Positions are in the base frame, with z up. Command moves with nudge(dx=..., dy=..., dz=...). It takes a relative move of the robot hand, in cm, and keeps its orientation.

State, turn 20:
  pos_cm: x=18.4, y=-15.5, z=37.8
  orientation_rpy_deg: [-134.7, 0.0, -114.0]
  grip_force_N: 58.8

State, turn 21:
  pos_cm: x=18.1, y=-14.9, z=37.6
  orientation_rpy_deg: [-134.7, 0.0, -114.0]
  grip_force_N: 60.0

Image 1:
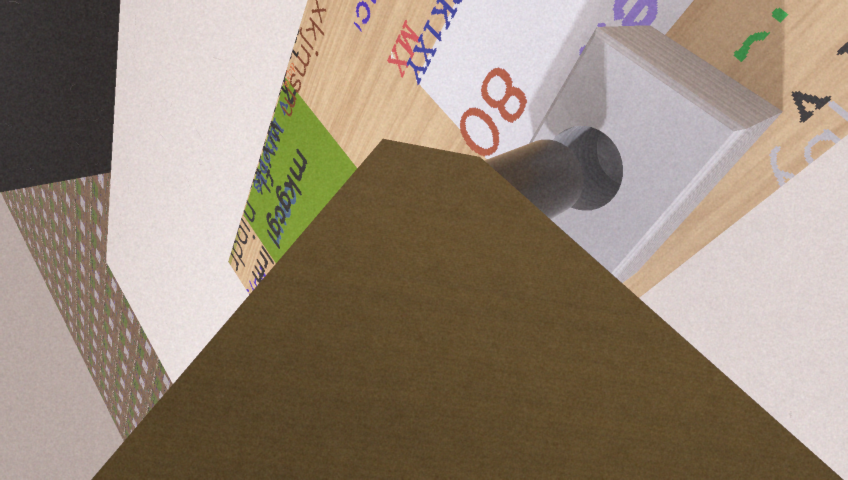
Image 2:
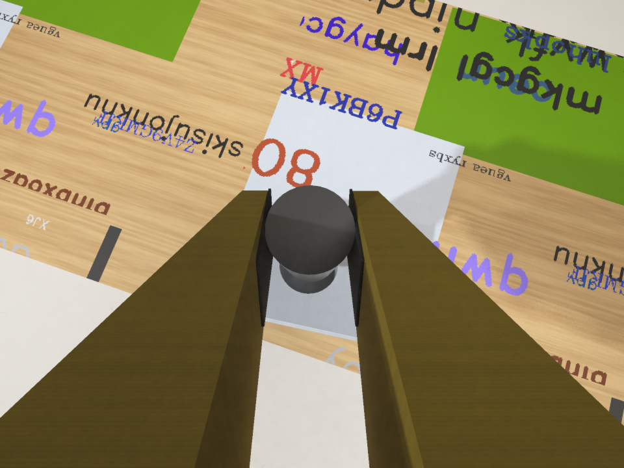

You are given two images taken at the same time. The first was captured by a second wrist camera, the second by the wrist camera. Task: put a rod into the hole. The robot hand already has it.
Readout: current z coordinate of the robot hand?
37.6
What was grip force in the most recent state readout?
60.0 N
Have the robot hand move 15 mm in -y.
nudge(dx=0.0, dy=-1.5, dz=0.0)
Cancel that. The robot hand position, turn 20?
x=18.4, y=-15.5, z=37.8
